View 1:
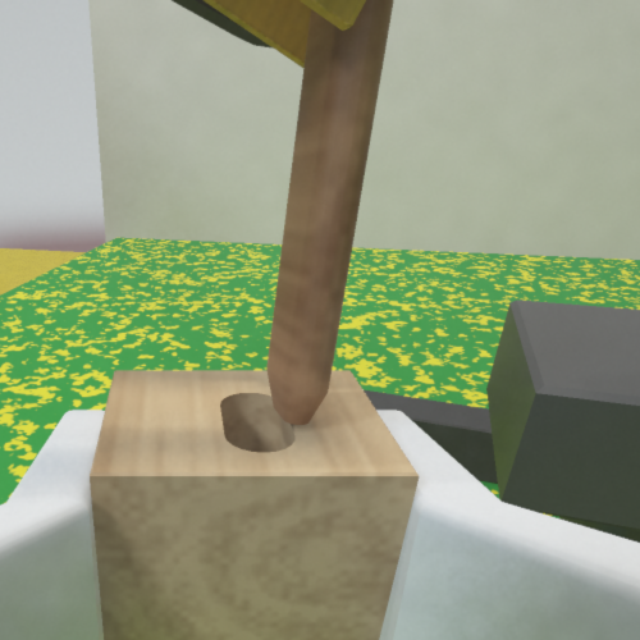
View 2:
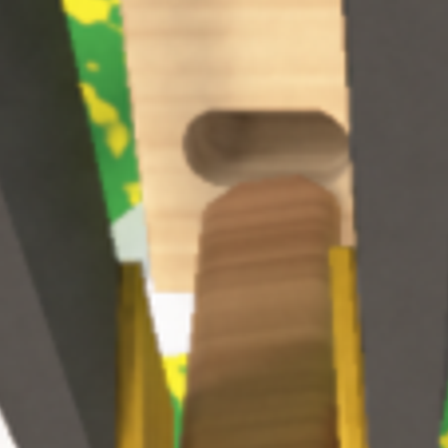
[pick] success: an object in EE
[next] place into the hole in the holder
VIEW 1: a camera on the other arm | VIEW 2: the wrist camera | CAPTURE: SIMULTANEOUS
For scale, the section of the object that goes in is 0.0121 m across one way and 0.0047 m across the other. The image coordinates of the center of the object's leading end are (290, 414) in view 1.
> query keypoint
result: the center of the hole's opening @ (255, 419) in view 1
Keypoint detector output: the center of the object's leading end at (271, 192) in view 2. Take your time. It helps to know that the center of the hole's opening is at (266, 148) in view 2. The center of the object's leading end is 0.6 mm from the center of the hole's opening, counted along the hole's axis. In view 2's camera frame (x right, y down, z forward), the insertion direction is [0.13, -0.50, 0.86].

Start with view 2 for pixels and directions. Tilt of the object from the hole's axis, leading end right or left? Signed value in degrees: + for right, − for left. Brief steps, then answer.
Leading end at (271, 192)
30 mm back along its center line: (263, 386)
If it were straight, that would be at (208, 366)
The difference has a component of 58.5 px right
At about 13.27 px/mm, that's 58.5 / 13.27 = 4.4 mm
Its back end leans asin(4.4 / 30) = 8° that way, so its leading end points left
Final answer: -8
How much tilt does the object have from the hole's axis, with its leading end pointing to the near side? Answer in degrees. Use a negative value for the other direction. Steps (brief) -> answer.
If it were straight, the object would be seen about 28° from end-on
It's seen about 29° from end-on
Its back end leans 29 - 28 = 1° to the far side, so its leading end points to the near side
Final answer: 1
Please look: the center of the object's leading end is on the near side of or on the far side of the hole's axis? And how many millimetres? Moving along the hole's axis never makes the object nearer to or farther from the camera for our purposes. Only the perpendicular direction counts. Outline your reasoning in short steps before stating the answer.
View 2: leading end at (271, 192), hole at (266, 148)
View 1: leading end at (290, 414), hole at (255, 419)
Let g be the gap along the axis, d the offset away from view 2's camera, and s the offset to the right in view 2
s ≈ 1.7 mm
In view 2 it looks 3.4 mm out along the axis: 0.45 g + 0.9 d - 0.01 s = 3.4
In view 1 it looks 0.9 mm out along the axis: 0.9 g - 0.11 d + 0.43 s = 0.9
Solving: g = 0.6 mm, d = 3.5 mm
Final answer: Far side, 3.5 mm
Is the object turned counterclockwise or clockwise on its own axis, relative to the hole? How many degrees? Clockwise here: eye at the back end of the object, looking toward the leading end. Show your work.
Across its leading end, its midline runs from (231, 197) to (311, 186)
Matched to the hole, that would run from (230, 194) to (312, 190)
So it's rolled about 5° counterclockwise
Final answer: Counterclockwise, 5°
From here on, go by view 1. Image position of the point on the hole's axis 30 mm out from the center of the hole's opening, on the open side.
(278, 113)
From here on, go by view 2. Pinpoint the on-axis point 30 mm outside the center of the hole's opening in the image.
(202, 316)
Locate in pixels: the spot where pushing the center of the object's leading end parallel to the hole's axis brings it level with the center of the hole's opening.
(272, 189)
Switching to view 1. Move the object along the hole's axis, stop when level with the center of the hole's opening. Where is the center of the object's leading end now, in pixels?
(290, 418)
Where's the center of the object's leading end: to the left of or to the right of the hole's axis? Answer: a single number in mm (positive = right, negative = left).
3.9
